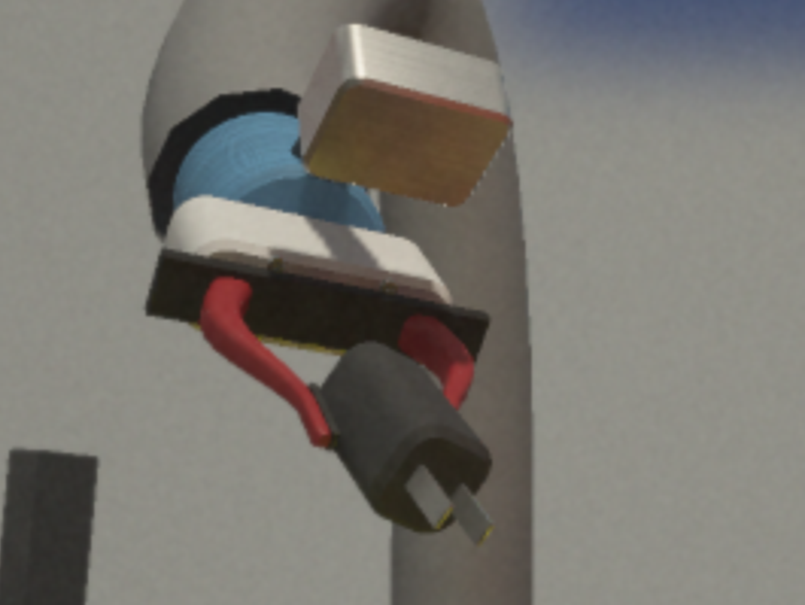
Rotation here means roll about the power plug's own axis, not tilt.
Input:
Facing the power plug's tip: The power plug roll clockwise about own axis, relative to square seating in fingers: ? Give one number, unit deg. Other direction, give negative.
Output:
18

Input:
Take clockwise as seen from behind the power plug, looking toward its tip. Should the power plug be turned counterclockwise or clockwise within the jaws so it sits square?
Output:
Clockwise

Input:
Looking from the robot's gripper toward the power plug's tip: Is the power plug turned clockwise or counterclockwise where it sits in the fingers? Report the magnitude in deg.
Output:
Counterclockwise, 18 degrees

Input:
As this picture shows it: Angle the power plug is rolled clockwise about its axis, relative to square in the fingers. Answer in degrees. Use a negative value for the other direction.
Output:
18
